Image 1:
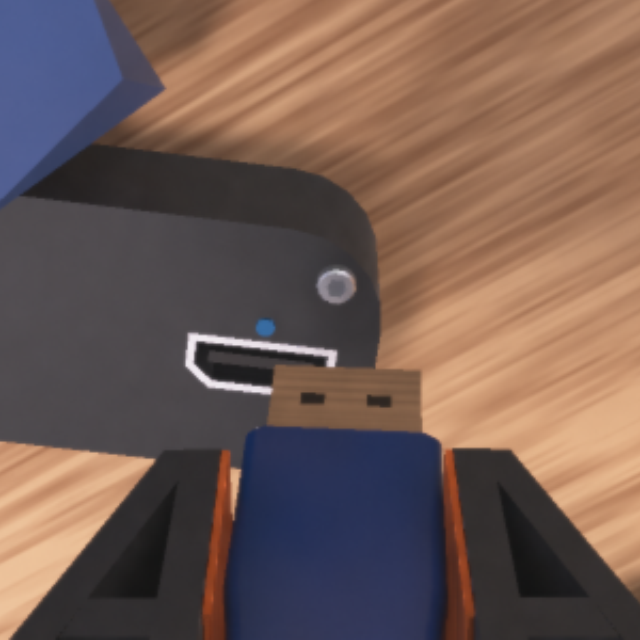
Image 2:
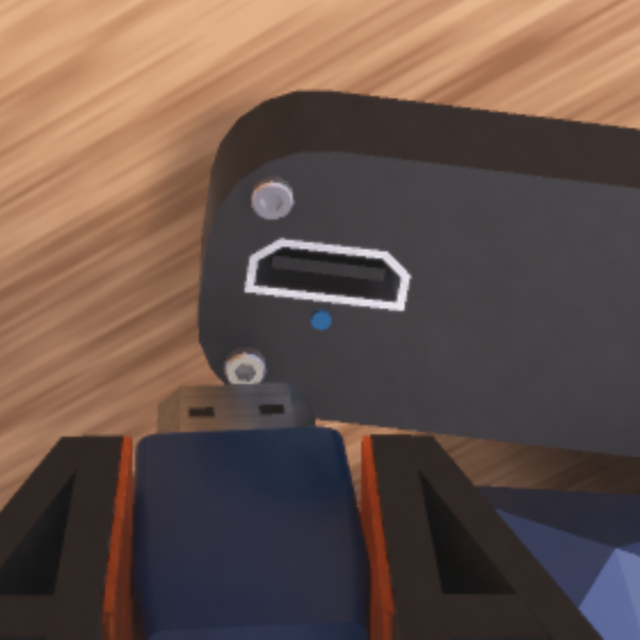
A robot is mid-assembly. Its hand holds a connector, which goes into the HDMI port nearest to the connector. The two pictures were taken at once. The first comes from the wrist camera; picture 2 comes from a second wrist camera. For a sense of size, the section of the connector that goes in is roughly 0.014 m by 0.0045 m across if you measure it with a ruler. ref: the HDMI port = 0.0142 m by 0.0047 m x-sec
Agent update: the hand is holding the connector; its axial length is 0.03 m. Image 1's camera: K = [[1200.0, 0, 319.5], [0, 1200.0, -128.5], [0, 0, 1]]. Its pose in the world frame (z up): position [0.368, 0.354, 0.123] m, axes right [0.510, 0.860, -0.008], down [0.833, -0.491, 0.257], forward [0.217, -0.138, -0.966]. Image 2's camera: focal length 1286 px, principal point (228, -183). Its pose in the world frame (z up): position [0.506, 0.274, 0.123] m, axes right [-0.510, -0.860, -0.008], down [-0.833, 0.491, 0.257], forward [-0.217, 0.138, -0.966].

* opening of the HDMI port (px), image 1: (259, 367)
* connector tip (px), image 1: (347, 383)
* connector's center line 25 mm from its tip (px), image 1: (334, 629)
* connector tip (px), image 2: (234, 405)
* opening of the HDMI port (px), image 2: (328, 273)
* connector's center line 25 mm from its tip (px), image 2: (252, 613)
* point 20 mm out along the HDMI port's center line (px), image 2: (345, 418)
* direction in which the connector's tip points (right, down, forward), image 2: [-0.05, -0.15, 0.99]
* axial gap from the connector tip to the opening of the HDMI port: 10.8 mm
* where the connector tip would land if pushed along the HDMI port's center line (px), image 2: (234, 329)
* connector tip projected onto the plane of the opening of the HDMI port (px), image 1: (346, 315)

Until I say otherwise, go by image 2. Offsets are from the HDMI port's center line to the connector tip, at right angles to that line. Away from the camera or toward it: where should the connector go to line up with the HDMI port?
Toward it

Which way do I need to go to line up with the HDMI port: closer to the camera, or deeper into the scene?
Closer to the camera.

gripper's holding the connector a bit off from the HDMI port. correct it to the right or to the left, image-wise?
to the right

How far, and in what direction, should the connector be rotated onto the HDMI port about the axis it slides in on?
8.1 degrees clockwise

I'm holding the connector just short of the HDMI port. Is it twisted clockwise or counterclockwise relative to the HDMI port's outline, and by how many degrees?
Counterclockwise, 8.1 degrees.

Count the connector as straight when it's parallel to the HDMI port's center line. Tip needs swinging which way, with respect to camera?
Toward the camera.

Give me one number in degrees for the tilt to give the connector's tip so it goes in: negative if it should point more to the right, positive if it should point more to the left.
-3.5°
